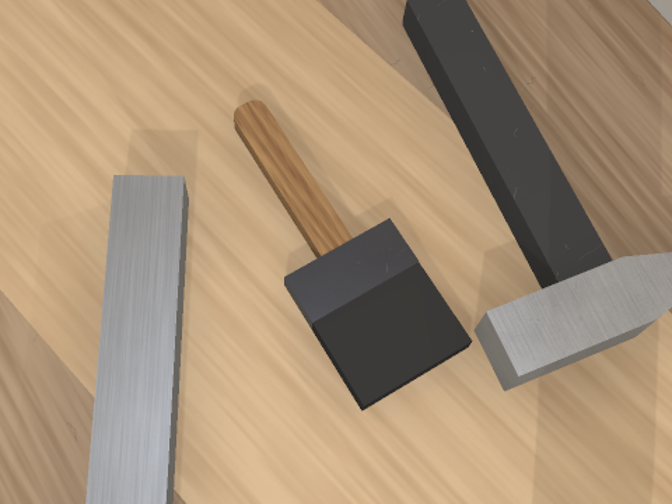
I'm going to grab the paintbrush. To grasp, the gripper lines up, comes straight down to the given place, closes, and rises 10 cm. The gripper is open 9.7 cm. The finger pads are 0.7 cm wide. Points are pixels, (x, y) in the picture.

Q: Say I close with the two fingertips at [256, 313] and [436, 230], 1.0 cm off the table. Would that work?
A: Yes.
